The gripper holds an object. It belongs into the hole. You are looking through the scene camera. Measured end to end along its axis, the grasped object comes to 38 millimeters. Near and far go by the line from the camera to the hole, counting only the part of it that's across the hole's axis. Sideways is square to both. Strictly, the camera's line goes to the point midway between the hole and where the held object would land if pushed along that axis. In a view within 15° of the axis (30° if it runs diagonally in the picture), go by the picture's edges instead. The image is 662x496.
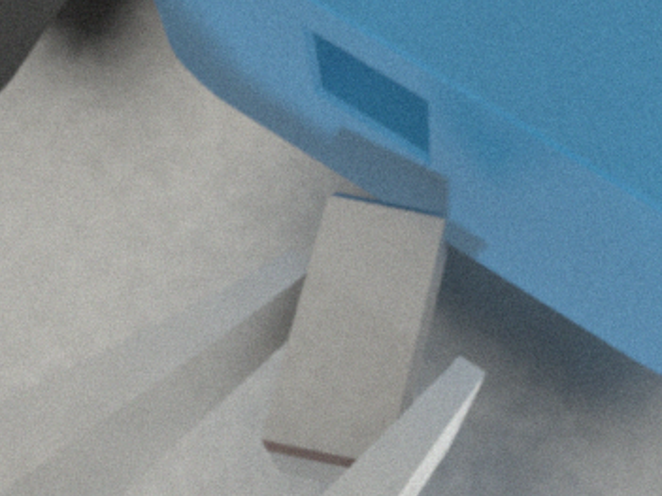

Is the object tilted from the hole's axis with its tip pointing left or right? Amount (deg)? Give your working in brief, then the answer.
Tip at (391, 220)
30 mm back along its center line: (340, 418)
If it were straight, that would be at (266, 387)
The difference has a component of 77.1 px right
At about 7.18 px/mm, that's 77.1 / 7.18 = 10.7 mm
Its rear end leans asin(10.7 / 30) = 21° that way, so its tip points left
Answer: 21° left
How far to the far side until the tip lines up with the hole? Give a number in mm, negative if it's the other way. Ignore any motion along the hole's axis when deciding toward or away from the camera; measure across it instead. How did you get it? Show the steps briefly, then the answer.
Tip at (391, 220), hole at (368, 96)
Gap along the axis ≈ 9.5 mm
Pushed straight in, it lands at (427, 171)
Its miss has a component of 23.2 px to the far side
Scale that way ≈ 2.26 px/mm
Offset = 23.2 / 2.26 = 10.3 mm
Answer: -10.3
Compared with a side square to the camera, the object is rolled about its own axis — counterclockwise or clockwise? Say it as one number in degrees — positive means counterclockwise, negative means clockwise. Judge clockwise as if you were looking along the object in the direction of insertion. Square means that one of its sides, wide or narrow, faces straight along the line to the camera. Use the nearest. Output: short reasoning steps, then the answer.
Across its tip, its midline runs from (342, 210) to (440, 230)
Square to the camera, that would run from (342, 208) to (439, 232)
So it's rolled about 7° counterclockwise
Answer: 7
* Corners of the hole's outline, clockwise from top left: (307, 30), (423, 101), (425, 158), (318, 93)
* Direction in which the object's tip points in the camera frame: [0.19, -0.89, 0.42]
